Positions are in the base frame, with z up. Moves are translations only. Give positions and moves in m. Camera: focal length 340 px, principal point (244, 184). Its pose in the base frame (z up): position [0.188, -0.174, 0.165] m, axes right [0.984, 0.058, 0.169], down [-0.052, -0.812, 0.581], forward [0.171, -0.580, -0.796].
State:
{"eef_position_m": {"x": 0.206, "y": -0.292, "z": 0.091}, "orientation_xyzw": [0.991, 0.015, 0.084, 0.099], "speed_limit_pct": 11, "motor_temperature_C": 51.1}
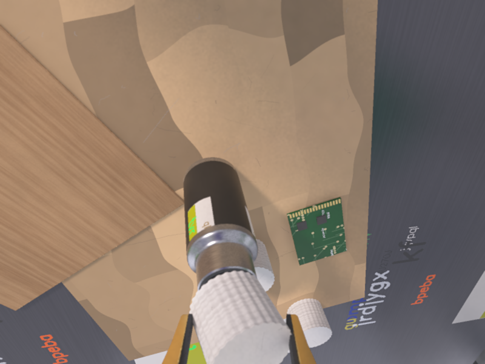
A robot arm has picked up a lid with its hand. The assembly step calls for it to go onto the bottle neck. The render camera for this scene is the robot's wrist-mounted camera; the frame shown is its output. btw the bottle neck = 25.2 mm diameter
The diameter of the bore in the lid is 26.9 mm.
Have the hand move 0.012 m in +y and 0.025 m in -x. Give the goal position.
{"x": 0.181, "y": -0.280, "z": 0.091}
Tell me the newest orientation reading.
[0.991, 0.015, 0.084, 0.099]
